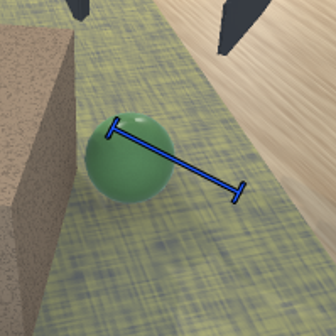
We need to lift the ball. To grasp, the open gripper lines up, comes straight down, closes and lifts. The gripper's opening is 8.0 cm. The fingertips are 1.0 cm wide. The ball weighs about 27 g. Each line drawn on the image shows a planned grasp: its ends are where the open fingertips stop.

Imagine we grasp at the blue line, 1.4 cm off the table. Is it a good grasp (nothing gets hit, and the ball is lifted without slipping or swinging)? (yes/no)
no
